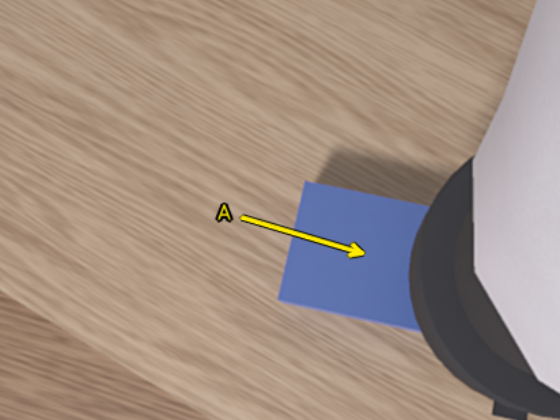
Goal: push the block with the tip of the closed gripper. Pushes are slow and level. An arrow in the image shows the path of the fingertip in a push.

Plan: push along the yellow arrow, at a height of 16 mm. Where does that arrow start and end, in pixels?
From [242, 217] to [361, 253]

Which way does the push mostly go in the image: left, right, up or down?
right

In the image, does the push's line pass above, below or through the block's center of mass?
Through it

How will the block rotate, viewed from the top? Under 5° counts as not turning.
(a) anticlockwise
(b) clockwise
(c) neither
c
